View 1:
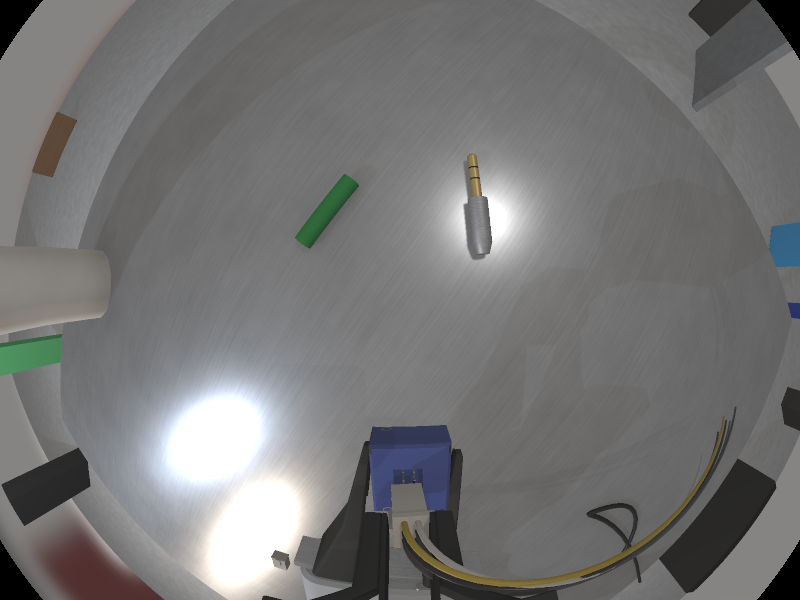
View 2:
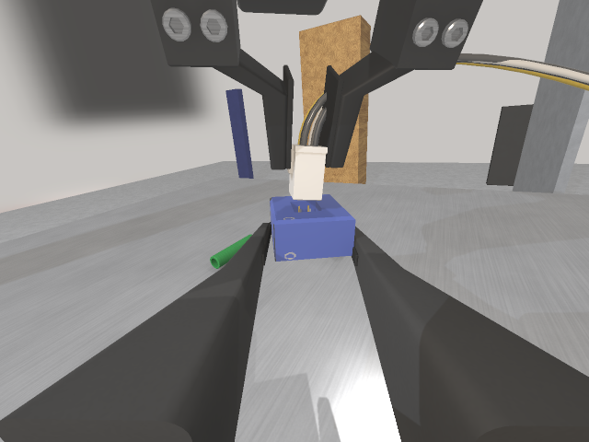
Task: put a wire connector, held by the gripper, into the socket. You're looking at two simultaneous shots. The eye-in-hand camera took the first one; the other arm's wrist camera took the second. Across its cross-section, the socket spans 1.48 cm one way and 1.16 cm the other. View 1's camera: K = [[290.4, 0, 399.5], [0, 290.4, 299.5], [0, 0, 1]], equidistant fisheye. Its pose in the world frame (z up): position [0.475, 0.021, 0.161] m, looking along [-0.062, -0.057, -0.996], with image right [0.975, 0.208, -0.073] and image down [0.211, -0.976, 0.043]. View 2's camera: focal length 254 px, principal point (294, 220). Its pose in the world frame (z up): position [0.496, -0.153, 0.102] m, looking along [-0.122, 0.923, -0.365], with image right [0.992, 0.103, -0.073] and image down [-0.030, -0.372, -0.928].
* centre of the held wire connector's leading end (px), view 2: (304, 196)
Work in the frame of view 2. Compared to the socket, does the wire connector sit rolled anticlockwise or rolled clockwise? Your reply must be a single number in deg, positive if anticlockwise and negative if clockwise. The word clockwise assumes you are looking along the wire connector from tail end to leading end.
0
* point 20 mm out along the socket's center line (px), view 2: (305, 156)
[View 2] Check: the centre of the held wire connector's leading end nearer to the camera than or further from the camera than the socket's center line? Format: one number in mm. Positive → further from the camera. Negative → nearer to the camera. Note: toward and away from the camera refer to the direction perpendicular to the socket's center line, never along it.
-3
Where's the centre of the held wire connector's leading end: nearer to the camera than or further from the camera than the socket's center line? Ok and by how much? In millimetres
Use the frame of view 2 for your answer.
nearer, 3 mm
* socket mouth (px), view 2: (305, 206)
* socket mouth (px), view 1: (408, 484)
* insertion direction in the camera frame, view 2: [0.01, 0.94, 0.35]
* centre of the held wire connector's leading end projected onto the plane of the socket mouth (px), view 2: (304, 208)
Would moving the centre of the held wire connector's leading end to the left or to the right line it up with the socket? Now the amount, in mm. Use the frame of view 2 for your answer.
right, 1 mm
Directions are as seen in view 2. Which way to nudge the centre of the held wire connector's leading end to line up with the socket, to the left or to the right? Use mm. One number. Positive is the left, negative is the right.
-1
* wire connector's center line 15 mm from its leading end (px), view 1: (409, 523)
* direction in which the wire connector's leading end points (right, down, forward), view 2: [-0.06, 0.95, 0.32]
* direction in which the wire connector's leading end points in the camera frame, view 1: [-0.06, -0.01, 1.00]
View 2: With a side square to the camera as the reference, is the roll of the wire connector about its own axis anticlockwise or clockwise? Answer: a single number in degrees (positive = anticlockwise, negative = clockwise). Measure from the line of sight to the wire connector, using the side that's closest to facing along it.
11
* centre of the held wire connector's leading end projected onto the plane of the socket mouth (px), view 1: (406, 489)
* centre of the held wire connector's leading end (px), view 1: (406, 497)
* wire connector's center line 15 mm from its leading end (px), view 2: (306, 157)
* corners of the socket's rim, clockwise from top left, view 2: (289, 201), (315, 200), (323, 210), (294, 212)
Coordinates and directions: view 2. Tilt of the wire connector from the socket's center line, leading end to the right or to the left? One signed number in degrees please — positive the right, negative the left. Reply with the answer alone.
-4
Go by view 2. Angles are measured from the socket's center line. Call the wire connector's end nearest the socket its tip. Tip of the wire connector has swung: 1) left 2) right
1
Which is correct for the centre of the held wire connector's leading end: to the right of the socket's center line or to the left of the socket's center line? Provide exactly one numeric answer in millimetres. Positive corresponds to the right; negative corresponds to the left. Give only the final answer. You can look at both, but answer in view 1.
-1
